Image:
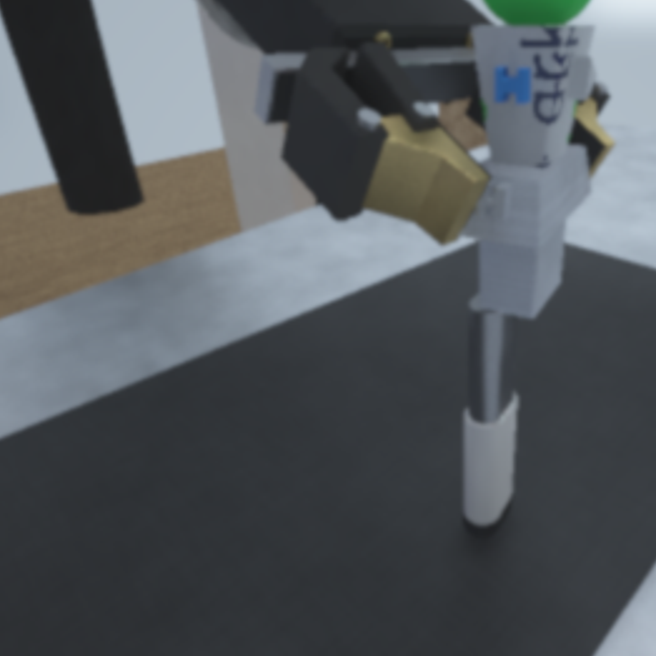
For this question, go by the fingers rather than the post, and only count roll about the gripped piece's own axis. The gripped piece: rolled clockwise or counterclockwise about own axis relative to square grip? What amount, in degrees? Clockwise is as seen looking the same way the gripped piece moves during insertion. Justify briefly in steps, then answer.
Across its bottom, its midline runs from [495, 289] to [548, 299]
Square in the fingers, that would run from [499, 286] to [544, 302]
So it's rolled about 17° counterclockwise
Answer: counterclockwise, 17°
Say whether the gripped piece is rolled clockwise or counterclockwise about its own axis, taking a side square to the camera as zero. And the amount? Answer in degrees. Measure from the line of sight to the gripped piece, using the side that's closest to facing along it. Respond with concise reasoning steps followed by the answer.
Across its bottom, its midline runs from [495, 289] to [548, 299]
Square to the camera, that would run from [493, 292] to [549, 295]
So it's rolled about 19° clockwise
Answer: clockwise, 19°
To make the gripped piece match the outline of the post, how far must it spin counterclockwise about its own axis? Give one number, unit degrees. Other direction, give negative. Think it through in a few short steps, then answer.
Across its bottom, its midline runs from [495, 289] to [548, 299]
Matched to the post, that would run from [495, 288] to [547, 300]
So it's rolled about 2° counterclockwise
Answer: -2
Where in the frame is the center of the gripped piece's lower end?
[521, 294]
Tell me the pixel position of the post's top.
[494, 297]
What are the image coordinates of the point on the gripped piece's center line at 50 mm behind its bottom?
[531, 113]
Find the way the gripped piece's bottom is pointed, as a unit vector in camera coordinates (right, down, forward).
[0.00, 0.88, 0.47]
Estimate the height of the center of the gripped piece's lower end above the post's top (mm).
1.2 mm
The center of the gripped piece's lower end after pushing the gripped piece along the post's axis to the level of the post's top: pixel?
[521, 298]
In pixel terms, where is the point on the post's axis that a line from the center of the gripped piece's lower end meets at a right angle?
[494, 293]
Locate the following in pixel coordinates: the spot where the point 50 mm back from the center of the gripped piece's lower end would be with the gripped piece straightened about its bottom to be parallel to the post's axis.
[531, 113]
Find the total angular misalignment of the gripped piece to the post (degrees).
0°
